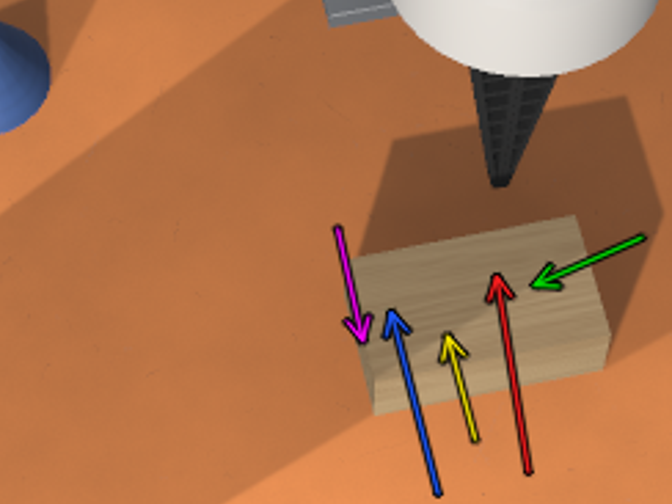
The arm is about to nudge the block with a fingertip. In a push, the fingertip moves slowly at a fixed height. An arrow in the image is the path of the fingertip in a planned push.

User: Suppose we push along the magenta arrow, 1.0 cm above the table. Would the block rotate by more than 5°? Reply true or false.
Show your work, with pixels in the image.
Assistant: The push goes from [337, 228] to [362, 340].
In the image, it goes mostly down.
The center of mass is at [474, 315].
The push's line passes left of the center of mass.
Pushing down, left of the center of mass, turns it counterclockwise.
Answer: true
